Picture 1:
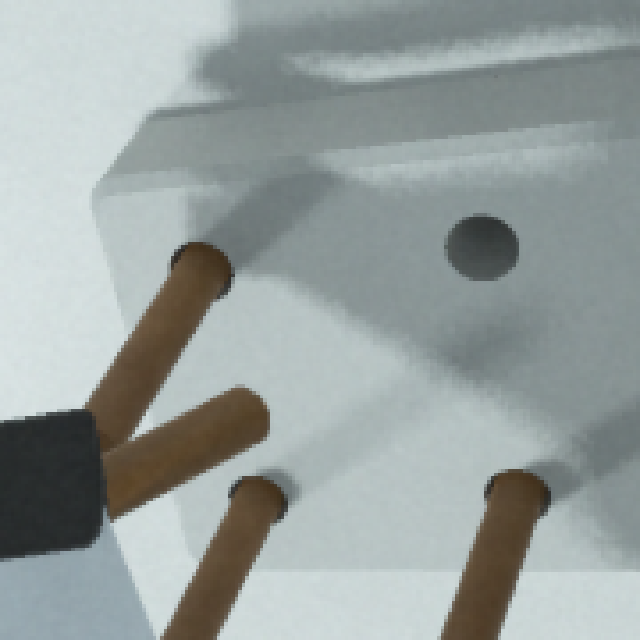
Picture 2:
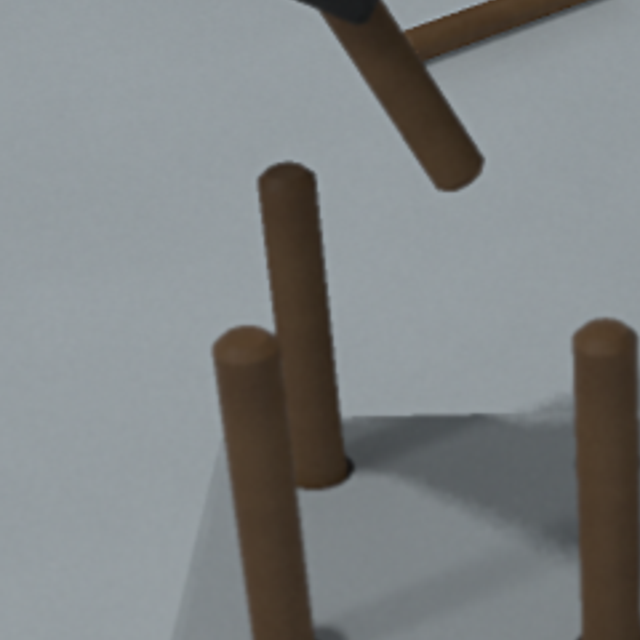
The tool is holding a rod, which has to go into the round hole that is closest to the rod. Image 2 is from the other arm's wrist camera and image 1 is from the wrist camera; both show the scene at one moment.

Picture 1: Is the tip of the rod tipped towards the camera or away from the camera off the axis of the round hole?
towards

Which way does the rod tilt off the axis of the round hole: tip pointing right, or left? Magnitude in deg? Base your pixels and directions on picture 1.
right, 29°

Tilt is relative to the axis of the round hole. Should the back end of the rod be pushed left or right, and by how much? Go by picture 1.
Right, 29°

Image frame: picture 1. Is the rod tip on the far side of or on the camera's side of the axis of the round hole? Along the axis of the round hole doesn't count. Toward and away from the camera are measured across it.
far side
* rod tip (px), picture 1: (255, 410)
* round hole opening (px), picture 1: (482, 248)
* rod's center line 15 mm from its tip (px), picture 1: (129, 476)
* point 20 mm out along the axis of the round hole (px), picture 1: (436, 354)
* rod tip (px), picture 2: (465, 181)
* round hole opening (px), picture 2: (608, 463)
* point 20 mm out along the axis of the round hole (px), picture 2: (604, 300)
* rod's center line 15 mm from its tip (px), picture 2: (381, 52)
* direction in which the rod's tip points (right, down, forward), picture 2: [0.48, 0.78, 0.39]
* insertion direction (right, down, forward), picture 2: [-0.02, 0.84, 0.54]
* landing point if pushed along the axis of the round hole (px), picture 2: (482, 452)
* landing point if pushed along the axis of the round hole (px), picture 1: (348, 237)
